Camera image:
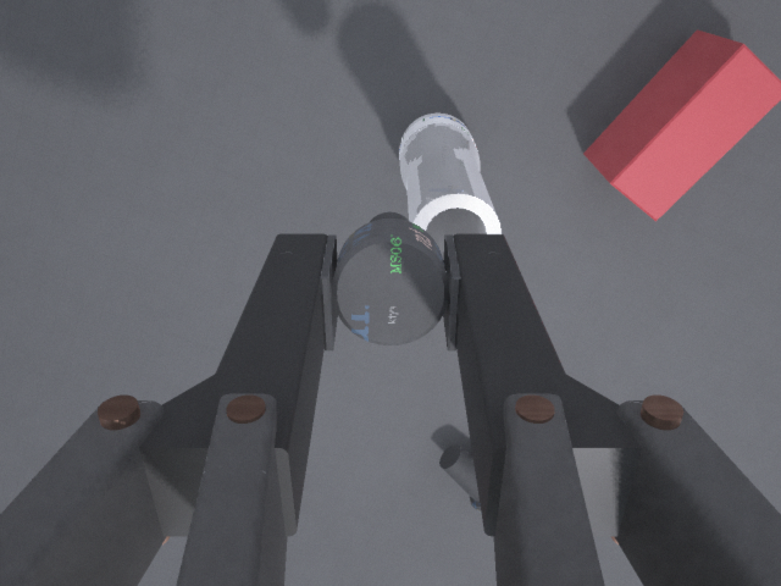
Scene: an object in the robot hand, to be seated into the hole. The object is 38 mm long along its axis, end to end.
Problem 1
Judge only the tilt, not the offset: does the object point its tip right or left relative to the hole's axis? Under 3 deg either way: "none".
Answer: none

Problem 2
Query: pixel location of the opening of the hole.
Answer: [455, 237]

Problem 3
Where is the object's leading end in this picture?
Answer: [389, 236]

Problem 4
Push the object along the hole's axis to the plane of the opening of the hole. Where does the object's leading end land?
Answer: [389, 225]

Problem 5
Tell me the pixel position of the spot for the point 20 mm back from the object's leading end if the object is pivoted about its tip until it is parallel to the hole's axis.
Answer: [389, 276]

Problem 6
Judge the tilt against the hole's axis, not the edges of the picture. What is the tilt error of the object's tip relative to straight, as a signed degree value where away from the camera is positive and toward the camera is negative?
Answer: +8.7°

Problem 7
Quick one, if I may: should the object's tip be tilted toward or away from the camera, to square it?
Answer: Toward

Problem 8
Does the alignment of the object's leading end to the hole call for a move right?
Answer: yes

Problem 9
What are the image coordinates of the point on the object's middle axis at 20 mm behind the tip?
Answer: [390, 262]

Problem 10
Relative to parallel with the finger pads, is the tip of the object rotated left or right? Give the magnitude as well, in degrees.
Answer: 0.3 deg left

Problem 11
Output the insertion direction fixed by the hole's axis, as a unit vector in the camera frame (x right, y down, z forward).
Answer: [0.00, -0.48, 0.88]

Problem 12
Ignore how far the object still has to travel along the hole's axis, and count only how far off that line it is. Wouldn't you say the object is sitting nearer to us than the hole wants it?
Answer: Yes

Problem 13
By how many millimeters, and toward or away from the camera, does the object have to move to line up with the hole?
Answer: 5 mm away from the camera.

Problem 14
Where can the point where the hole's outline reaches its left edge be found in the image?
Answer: [424, 240]
